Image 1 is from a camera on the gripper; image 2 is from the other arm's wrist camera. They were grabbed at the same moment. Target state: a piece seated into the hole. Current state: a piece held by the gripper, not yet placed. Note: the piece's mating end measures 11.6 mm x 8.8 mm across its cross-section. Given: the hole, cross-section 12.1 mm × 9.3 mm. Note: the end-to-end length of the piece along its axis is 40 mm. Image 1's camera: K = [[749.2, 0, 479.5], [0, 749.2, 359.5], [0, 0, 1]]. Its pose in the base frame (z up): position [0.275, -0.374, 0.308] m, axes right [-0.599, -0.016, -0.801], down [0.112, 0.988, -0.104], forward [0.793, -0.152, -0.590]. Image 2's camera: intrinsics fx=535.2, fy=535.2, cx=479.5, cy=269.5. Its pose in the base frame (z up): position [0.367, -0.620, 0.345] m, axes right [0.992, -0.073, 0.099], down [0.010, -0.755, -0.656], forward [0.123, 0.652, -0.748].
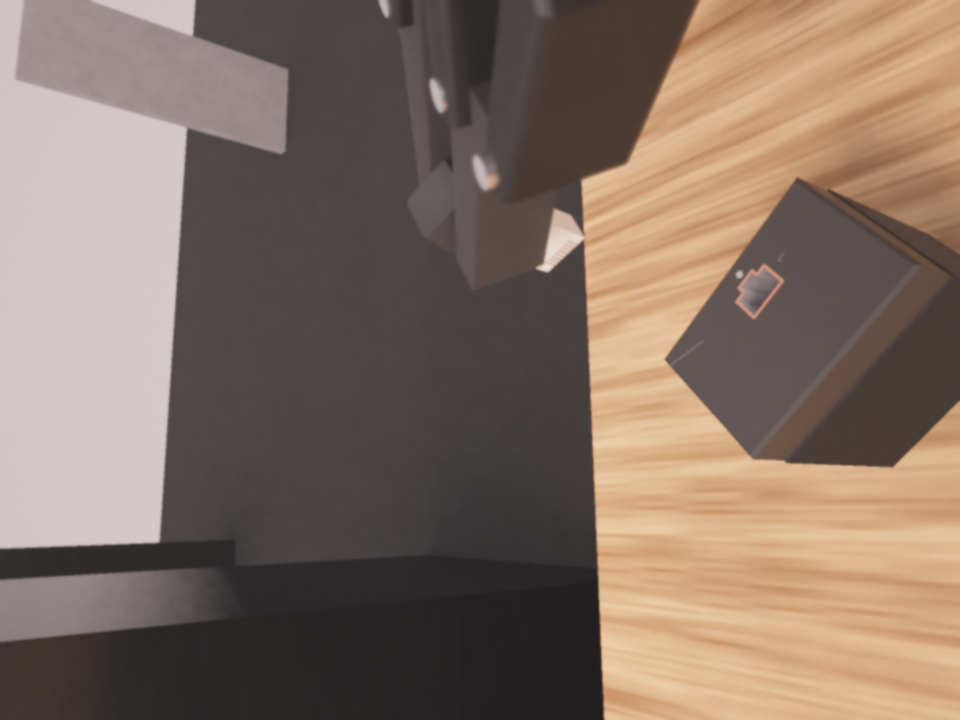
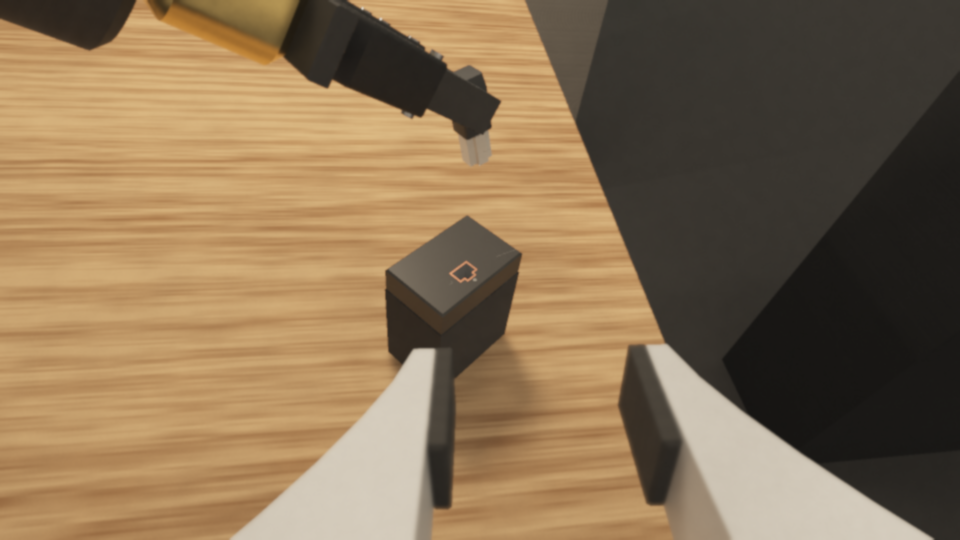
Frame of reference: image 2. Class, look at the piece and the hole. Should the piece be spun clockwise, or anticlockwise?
anticlockwise

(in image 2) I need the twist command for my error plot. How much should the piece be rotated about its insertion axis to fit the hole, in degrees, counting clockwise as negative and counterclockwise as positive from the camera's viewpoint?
13°

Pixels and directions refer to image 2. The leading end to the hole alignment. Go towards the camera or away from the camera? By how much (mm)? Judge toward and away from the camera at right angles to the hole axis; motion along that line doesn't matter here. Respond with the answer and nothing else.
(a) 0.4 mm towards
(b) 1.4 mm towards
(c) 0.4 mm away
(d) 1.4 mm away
b

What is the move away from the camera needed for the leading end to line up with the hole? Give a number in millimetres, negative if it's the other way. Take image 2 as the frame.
-1.4

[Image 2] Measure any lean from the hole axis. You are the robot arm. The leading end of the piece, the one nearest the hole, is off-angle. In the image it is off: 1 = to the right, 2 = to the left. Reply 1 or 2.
1

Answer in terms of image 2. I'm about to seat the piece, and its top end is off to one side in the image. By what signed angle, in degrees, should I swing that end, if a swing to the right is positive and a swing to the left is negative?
13°

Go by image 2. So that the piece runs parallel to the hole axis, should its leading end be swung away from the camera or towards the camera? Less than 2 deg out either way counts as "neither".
neither
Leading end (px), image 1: [559, 244]
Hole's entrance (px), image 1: [759, 291]
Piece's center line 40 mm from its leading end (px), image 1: [436, 199]
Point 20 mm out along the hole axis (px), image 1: [715, 279]
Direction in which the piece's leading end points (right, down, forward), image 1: [0.65, 0.09, 0.76]
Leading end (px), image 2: [477, 158]
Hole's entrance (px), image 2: [463, 271]
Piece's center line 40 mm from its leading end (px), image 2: [464, 74]
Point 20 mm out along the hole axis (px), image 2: [466, 246]
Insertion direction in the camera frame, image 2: [-0.10, 0.66, 0.75]
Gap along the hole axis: 76.2 mm
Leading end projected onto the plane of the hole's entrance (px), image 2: [464, 269]
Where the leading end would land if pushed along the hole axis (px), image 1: [757, 296]
